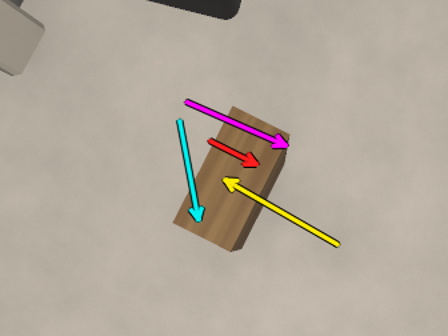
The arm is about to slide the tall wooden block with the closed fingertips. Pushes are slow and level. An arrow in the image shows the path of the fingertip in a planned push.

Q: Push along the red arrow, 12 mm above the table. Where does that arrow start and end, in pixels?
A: From (210, 141) to (256, 164)

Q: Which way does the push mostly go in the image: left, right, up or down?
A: right

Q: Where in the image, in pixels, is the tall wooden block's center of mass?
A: (237, 188)

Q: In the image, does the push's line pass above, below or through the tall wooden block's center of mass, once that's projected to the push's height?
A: Above it

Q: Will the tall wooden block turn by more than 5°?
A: Yes.
